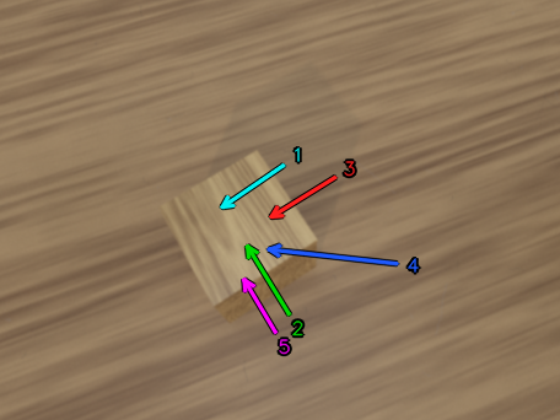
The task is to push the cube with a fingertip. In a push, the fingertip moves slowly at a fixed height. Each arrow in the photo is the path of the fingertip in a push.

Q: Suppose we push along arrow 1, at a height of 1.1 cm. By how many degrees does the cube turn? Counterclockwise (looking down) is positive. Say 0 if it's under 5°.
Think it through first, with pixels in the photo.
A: The push goes from [283, 165] to [222, 207].
In the photo, it goes mostly left.
The center of mass is at [243, 239]. Projected to the push's height, it's at [246, 248].
The push's line passes above the center of mass.
Pushing left, above the center of mass, turns it counterclockwise.
Answer: 38
